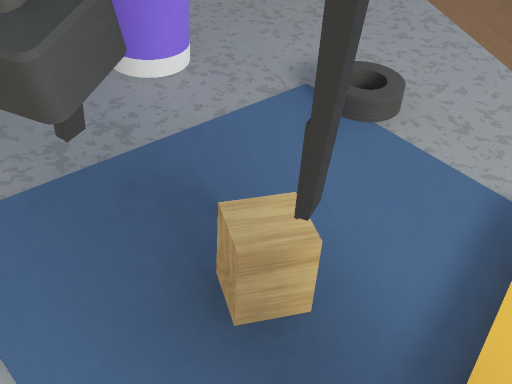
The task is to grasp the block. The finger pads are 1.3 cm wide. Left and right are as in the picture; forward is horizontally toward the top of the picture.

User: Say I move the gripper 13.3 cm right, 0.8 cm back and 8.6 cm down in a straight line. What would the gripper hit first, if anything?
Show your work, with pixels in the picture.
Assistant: Path of the gripper's tip: (181, 170) to (455, 336)
Height above the table: 8.3 cm to -0.4 cm
After 7.2 cm, a finger hits the block at (219, 204).
Answer: The block
